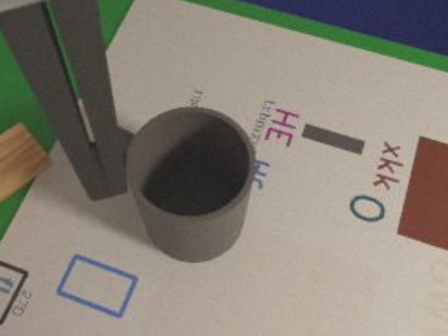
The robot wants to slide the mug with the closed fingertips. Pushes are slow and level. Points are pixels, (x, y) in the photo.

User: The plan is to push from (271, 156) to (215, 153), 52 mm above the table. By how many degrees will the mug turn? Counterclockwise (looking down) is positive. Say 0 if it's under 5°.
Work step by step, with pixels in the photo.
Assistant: In the photo, it goes mostly left.
The center of mass is at (184, 190). Projected to the push's height, it's at (183, 178).
The push's line passes above the center of mass.
Pushing left, above the center of mass, turns it counterclockwise.
Answer: 16
